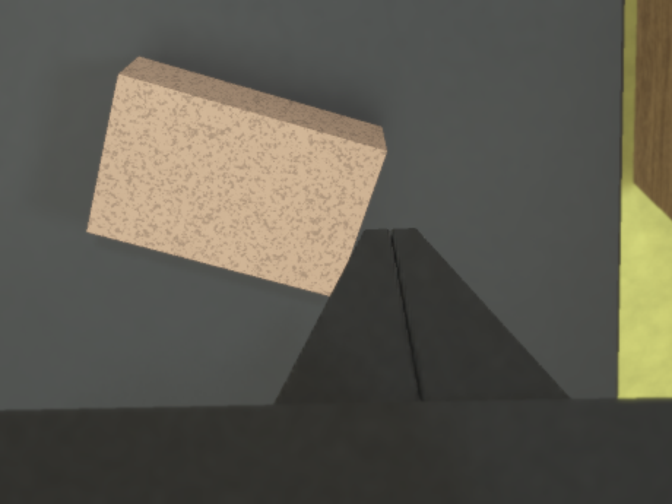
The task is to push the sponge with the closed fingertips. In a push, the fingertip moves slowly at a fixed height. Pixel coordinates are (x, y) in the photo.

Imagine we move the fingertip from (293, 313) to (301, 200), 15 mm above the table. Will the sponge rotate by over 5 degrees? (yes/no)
yes
